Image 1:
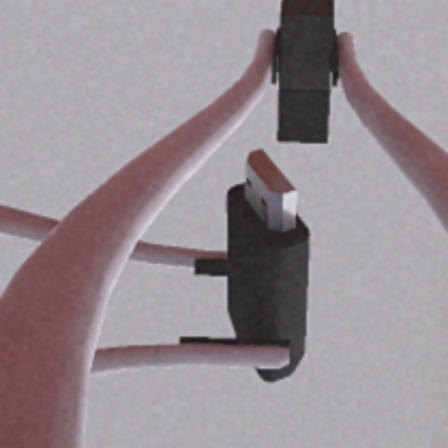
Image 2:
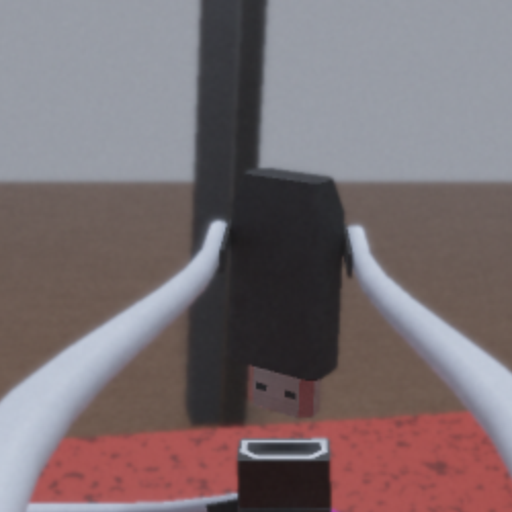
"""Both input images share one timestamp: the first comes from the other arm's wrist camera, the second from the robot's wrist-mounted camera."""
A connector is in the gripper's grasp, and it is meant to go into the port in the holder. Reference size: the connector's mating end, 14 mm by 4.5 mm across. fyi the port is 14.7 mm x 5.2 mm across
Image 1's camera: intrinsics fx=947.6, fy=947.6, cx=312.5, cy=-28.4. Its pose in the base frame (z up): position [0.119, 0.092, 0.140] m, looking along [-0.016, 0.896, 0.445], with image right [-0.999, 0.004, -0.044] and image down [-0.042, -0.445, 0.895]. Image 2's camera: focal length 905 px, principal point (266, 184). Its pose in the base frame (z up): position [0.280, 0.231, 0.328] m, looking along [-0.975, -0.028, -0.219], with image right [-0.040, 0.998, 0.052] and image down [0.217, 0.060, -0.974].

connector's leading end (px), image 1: (268, 170)
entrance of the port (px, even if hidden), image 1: (303, 115)
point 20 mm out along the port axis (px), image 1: (299, 208)
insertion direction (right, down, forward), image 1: [0.04, -0.93, -0.38]
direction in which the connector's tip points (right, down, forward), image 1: [0.03, -0.91, -0.42]
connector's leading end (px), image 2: (281, 407)
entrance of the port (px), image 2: (283, 449)
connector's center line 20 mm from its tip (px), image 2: (284, 306)
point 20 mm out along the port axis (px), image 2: (282, 354)
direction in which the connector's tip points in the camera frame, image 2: [-0.03, 0.98, 0.21]
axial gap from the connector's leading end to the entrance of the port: 12 mm
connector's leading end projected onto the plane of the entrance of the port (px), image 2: (282, 465)
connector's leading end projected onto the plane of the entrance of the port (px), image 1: (269, 114)
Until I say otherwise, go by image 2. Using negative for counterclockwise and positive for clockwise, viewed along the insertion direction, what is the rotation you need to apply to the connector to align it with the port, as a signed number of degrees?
-29°
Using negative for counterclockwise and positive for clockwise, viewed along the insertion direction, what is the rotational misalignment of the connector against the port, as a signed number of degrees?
+29°
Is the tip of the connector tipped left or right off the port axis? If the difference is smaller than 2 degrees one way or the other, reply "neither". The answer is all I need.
left
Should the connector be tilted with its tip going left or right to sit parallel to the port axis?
right
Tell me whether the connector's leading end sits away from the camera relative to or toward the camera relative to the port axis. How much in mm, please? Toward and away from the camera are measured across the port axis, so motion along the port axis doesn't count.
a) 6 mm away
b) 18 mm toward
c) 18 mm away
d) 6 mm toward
d
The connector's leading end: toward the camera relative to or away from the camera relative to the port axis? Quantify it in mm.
toward, 6 mm
